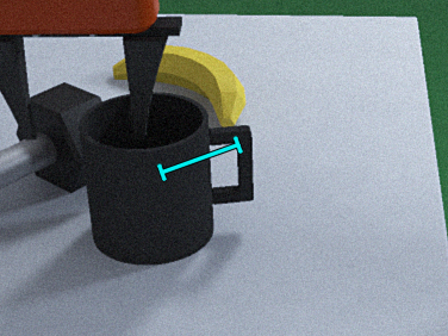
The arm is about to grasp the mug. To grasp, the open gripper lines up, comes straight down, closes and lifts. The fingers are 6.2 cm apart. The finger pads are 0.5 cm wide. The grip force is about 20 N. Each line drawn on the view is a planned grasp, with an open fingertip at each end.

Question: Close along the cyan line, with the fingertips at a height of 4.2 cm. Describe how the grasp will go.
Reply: It's held firmly, and lifts cleanly.
